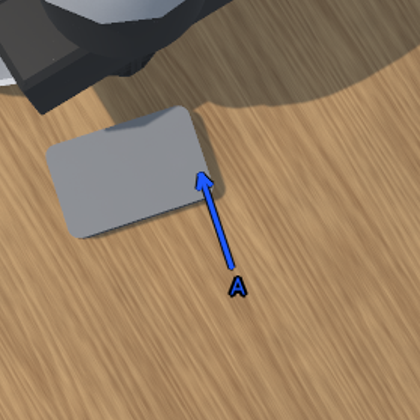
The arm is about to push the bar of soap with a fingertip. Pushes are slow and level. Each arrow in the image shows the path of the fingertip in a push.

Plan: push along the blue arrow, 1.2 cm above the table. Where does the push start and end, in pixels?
From (231, 267) to (200, 174)

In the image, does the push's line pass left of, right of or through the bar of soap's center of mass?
Right of it

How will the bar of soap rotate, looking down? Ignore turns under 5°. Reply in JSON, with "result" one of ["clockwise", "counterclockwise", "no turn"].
{"result": "counterclockwise"}
